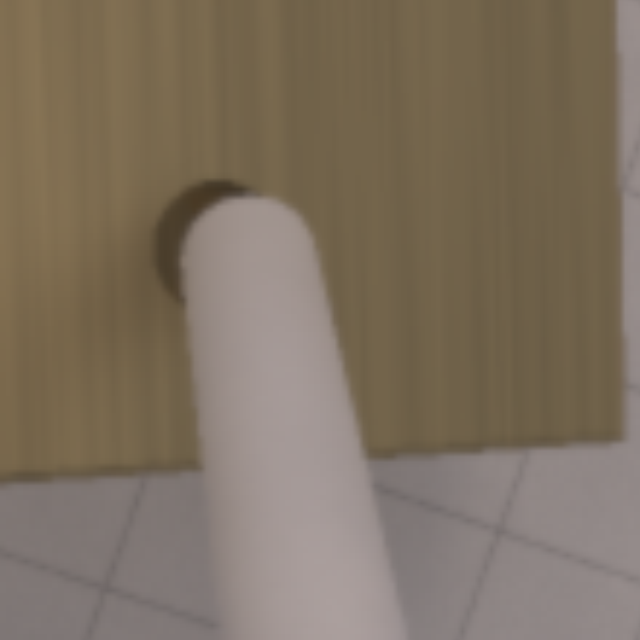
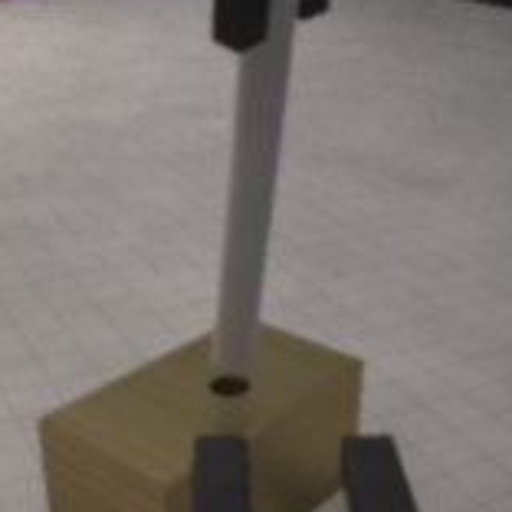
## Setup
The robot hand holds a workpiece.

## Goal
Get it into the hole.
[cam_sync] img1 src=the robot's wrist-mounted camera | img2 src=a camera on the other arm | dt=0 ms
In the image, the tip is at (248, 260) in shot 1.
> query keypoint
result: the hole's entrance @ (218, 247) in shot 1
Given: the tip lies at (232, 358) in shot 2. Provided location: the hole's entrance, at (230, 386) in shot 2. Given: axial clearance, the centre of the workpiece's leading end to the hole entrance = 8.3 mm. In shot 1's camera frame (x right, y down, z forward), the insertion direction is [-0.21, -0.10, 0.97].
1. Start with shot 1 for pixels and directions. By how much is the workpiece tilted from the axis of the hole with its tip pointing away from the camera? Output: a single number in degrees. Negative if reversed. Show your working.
Tip at (248, 260)
50 mm back along its center line: (291, 516)
If it were straight, that would be at (464, 291)
The difference has a component of 121.9 px closer to the camera
At about 15.17 px/mm, that's 121.9 / 15.17 = 8.0 mm
Its rear end leans asin(8.0 / 50) = 9° that way, so its tip points farther from the camera
=> +9
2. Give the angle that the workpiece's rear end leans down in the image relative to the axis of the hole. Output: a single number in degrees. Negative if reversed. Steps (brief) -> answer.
Tip at (248, 260)
50 mm back along its center line: (291, 516)
If it were straight, that would be at (464, 291)
The difference has a component of 247.0 px down in the image
At about 15.92 px/mm, that's 247.0 / 15.92 = 15.5 mm
Its rear end leans asin(15.5 / 50) = 18° that way, so its tip points up in the image
=> +18
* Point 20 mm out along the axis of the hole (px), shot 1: (287, 256)
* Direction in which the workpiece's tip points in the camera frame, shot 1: [0.00, -0.38, 0.92]
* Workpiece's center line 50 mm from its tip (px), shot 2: (248, 207)
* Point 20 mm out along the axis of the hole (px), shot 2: (230, 317)
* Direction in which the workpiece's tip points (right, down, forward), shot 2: [-0.05, 0.70, 0.71]
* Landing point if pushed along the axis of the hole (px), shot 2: (232, 386)
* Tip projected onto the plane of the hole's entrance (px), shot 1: (221, 256)
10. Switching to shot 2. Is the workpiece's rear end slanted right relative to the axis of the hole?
Yes
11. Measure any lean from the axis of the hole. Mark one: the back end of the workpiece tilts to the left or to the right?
right
